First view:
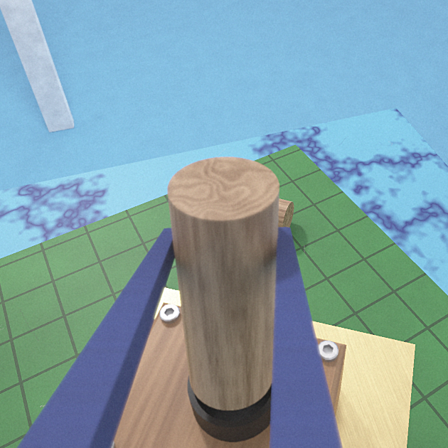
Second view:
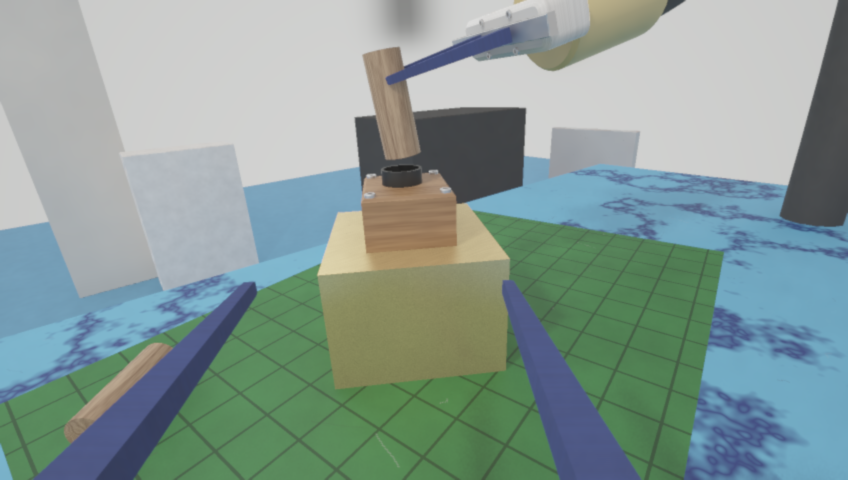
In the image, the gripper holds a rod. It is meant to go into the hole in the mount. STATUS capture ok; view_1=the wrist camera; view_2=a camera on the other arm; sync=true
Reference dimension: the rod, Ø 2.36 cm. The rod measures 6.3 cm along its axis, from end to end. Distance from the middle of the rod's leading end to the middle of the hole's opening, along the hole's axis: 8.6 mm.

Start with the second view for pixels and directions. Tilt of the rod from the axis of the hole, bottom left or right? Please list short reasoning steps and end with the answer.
Bottom at [403, 154]
50 mm back along its center line: [386, 74]
If it were straight, that would be at [397, 73]
The difference has a component of 12.0 px left
At about 1.62 px/mm, that's 12.0 / 1.62 = 7.4 mm
Its top leans asin(7.4 / 50) = 9° that way, so its bottom points right
Answer: Right

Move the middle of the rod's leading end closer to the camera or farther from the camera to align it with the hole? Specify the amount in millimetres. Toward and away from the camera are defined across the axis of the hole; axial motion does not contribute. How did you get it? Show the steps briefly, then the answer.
The second view: bottom at [403, 154], hole at [401, 168]
The first view: bottom at [231, 371], hole at [233, 379]
Let g be the gap along the axis, d the offset away from the second view's camera, and s the offset to the right in the second view
s ≈ 1.7 mm
In the second view it looks 8.6 mm out along the axis: 0.98 g + 0.18 d = 8.6
In the first view it looks -0.2 mm across the axis (right is positive): 0.86 d - 0.51 s = -0.2
Solving: g = 8.6 mm, d = 0.8 mm
Answer: 0.8 mm closer

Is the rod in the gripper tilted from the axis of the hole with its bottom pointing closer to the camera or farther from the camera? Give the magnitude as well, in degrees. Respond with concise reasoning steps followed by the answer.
If it were straight, the rod would be seen about 81° from end-on
It's seen about 81° from end-on
Its top leans 81 - 81 = 0°
Answer: 0°
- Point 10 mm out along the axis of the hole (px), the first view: [231, 362]
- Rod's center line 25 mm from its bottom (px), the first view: [229, 310]
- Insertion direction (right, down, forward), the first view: [0.01, 0.75, 0.66]
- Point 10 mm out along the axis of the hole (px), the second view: [400, 153]
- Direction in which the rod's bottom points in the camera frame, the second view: [0.19, 0.91, 0.37]
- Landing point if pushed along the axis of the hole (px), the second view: [403, 167]
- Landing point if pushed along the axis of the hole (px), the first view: [234, 385]
